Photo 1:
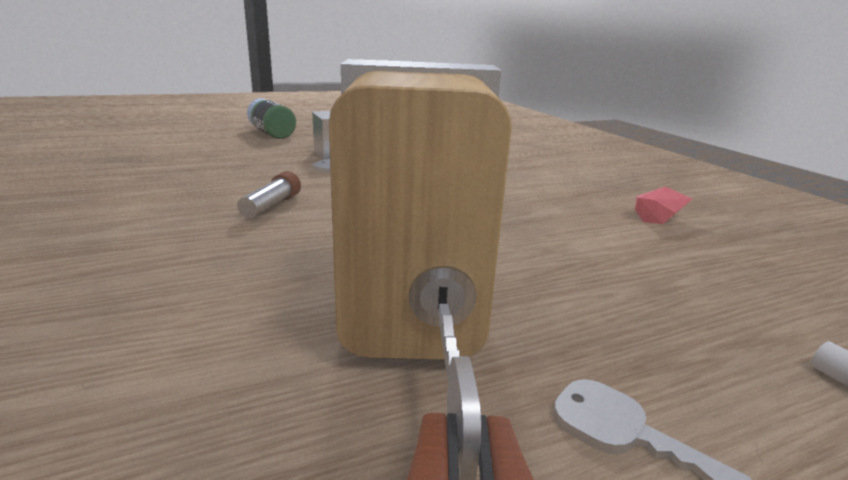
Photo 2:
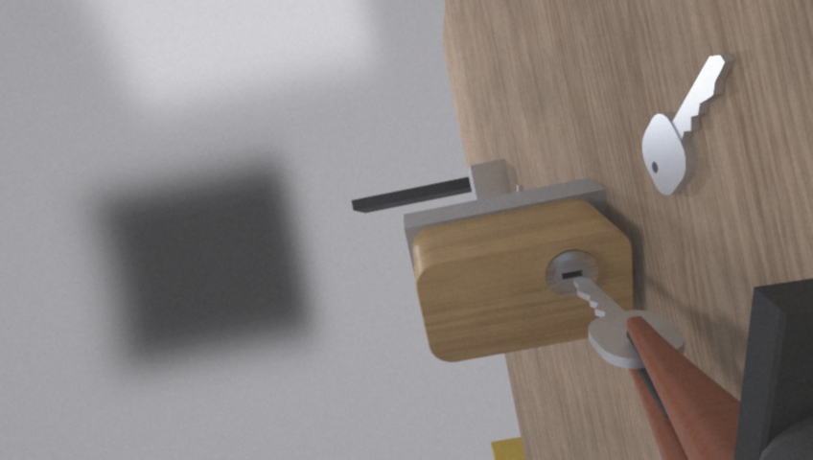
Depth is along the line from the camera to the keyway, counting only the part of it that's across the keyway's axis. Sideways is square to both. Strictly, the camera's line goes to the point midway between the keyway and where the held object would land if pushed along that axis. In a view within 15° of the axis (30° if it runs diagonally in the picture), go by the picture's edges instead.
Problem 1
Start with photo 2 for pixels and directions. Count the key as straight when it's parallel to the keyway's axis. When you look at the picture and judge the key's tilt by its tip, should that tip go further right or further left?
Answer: The tip should go further right.
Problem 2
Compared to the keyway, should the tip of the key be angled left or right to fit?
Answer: Right.
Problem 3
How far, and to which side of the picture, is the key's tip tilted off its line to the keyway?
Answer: 5° to the left
